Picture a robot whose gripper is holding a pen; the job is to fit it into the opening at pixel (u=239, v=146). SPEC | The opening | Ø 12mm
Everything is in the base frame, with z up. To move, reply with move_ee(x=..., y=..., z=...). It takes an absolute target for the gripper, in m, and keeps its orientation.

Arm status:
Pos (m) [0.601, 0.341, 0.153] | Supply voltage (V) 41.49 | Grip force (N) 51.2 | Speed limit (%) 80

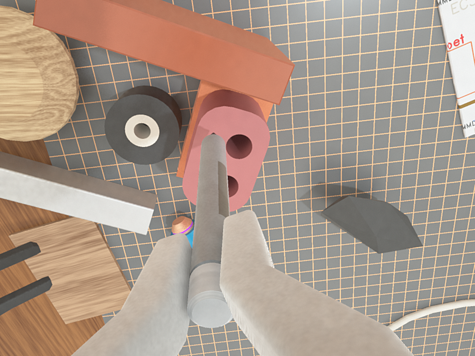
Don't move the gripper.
move_ee(x=0.601, y=0.341, z=0.153)
